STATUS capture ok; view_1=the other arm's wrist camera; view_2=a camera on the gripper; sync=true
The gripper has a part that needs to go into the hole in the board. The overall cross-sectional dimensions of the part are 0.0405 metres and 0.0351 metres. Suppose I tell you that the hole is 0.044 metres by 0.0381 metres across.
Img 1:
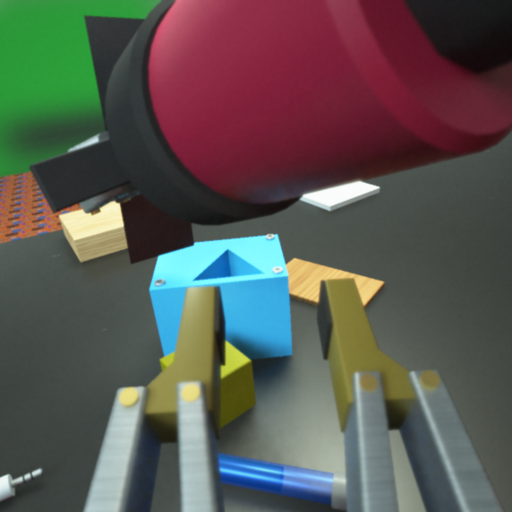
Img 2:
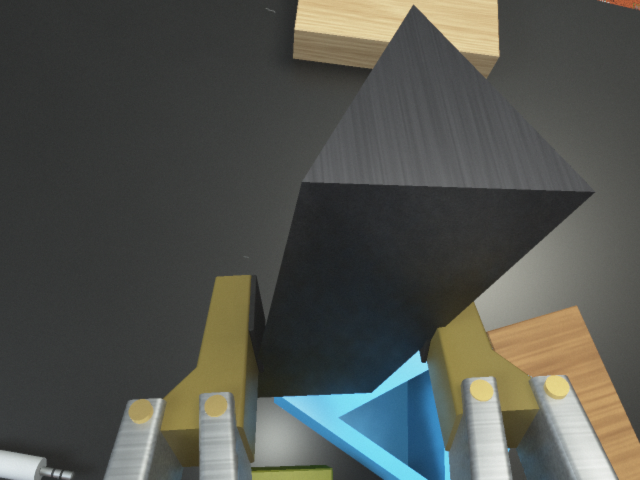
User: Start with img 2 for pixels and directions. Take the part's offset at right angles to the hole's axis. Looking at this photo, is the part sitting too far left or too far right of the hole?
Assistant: It's sitting too far left.
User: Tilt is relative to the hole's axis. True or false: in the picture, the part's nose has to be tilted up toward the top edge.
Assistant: True
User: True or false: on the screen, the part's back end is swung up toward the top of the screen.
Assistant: True
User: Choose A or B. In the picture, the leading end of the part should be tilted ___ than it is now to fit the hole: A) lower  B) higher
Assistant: B
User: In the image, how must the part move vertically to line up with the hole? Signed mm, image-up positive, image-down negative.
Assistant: -19.0 mm
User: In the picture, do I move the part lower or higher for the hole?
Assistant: Move it lower in the picture.
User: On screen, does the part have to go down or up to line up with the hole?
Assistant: Down
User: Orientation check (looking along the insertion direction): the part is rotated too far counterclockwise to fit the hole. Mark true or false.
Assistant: True
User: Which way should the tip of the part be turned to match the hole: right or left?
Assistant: Right
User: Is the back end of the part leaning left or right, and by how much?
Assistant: Right, 5°
